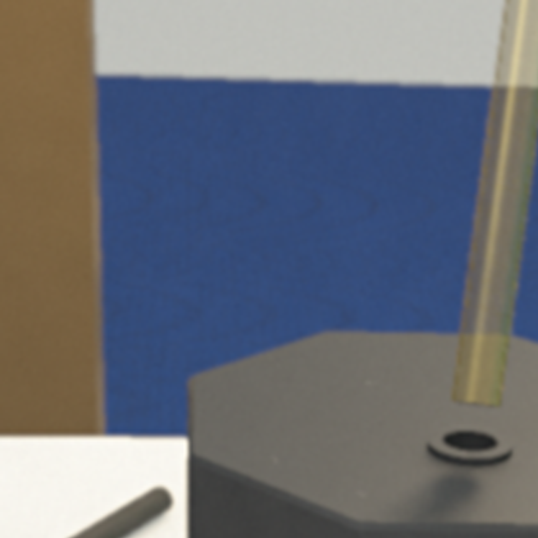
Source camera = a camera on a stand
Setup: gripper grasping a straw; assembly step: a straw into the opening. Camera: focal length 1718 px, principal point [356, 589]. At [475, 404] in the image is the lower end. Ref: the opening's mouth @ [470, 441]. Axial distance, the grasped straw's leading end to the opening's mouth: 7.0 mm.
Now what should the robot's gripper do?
Tilt the straw's back end 3.0° left and 23.8° to the near side, pivoting on its lower end. Shift the straw 4.5 mm to the far side. Then guide it straight in.
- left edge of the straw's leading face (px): [450, 400]
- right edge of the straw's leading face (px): [500, 407]
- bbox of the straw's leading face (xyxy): [450, 400, 500, 407]
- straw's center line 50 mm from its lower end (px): [529, 9]
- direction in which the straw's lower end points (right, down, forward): [-0.13, 0.99, 0.07]
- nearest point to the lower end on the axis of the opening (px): [474, 391]
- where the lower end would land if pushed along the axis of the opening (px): [471, 454]
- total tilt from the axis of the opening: 24.0°
